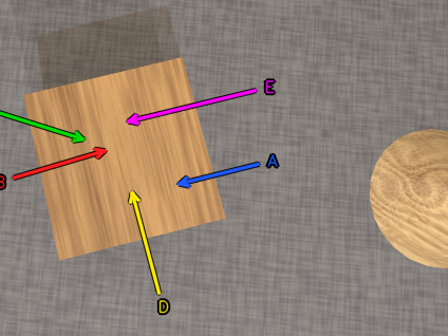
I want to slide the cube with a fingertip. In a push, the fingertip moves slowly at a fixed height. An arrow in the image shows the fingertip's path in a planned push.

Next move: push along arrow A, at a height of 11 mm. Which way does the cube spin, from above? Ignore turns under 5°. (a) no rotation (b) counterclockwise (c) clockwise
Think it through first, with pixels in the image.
The push goes from (258, 164) to (179, 183).
In the image, it goes mostly left.
The center of mass is at (123, 160).
The push's line passes below the center of mass.
Pushing left, below the center of mass, turns it clockwise.
Answer: c
